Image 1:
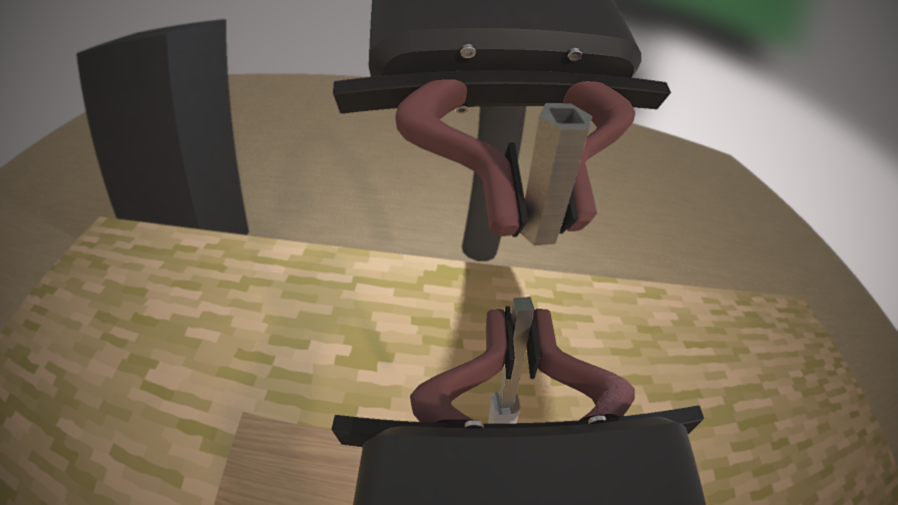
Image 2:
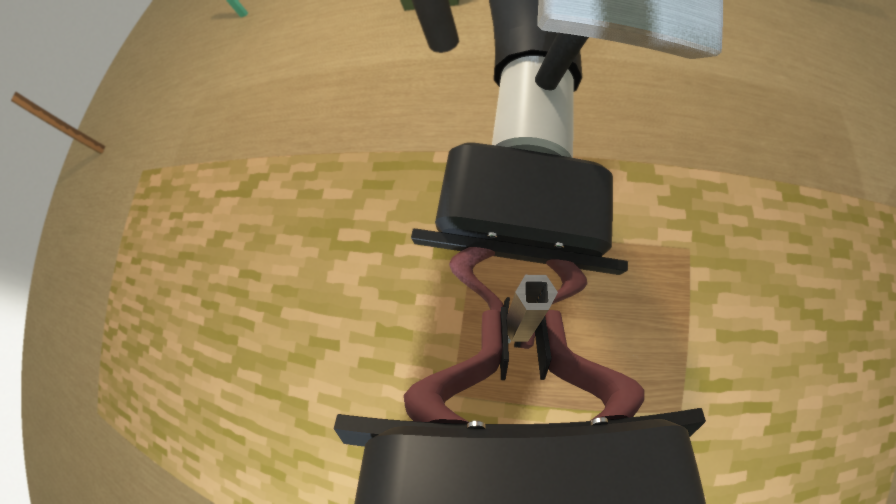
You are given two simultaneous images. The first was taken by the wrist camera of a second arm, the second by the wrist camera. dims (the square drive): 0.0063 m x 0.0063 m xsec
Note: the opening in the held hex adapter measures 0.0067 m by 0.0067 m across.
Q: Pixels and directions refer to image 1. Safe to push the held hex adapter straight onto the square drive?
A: No. Swing the held hex adapter's tail end 4° left and 13° farther from the camera, pivoting on its leading end. Shift the held hex adapter 1.5 mm left. Then slide it straight on.
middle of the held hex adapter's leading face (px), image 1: [539, 230]
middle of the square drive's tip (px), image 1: [523, 303]
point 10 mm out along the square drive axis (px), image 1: [527, 282]
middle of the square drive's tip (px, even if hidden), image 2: [514, 331]
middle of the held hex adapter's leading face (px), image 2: [519, 327]
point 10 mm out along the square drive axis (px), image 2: [516, 330]
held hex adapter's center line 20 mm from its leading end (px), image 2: [527, 311]
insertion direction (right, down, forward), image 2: [0.06, 0.25, 0.97]
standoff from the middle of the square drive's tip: 30.4 mm
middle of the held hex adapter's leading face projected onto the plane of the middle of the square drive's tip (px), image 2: [510, 330]
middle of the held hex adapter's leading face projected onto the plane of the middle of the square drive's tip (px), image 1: [528, 303]
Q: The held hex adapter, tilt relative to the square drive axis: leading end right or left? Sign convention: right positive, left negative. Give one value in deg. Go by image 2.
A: -1
